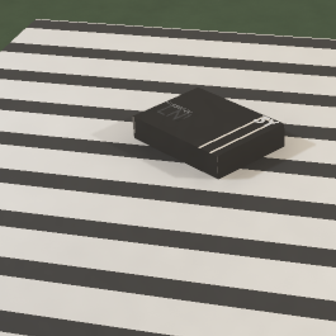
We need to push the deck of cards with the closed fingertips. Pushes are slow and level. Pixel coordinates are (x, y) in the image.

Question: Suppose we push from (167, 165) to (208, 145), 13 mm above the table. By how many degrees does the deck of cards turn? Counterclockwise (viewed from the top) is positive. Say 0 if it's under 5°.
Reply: 10
